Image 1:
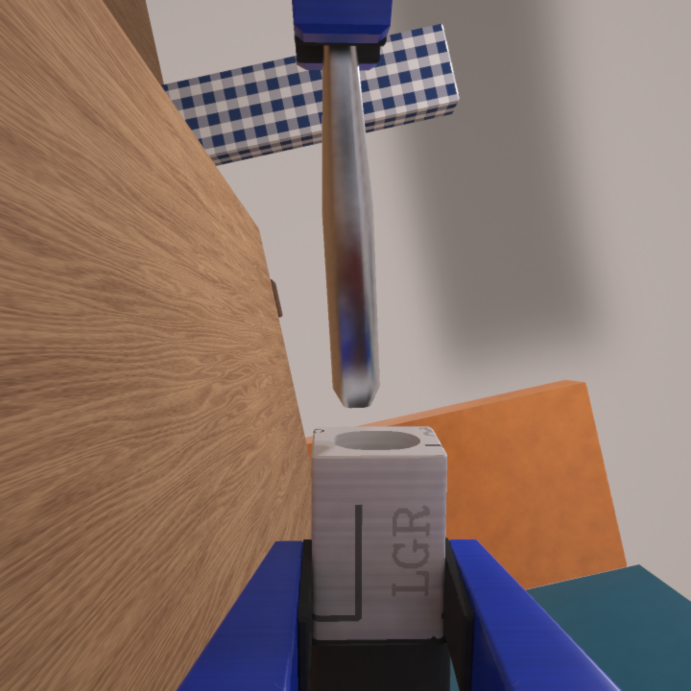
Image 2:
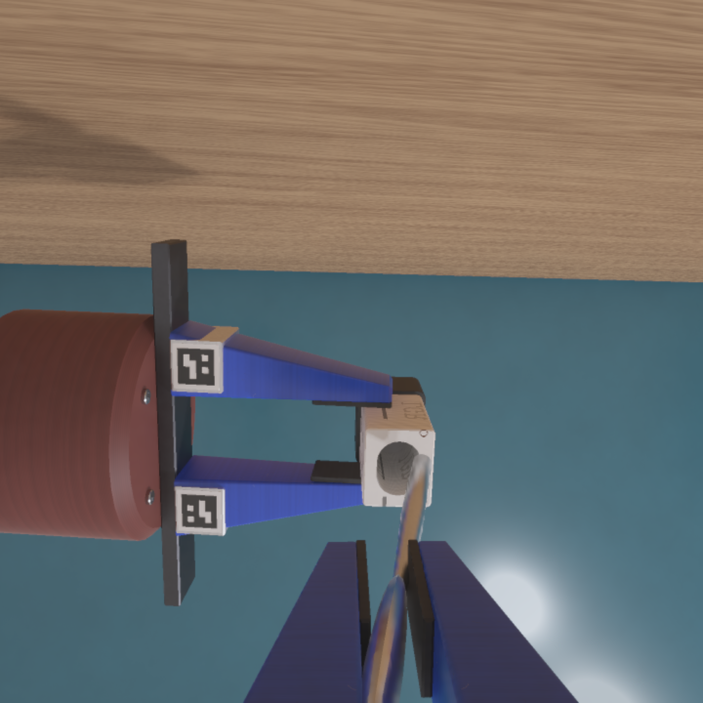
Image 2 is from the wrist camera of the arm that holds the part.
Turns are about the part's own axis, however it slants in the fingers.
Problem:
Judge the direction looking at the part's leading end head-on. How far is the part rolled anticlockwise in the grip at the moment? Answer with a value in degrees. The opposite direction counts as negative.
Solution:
5.7
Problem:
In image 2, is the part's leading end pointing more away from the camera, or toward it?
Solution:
Away
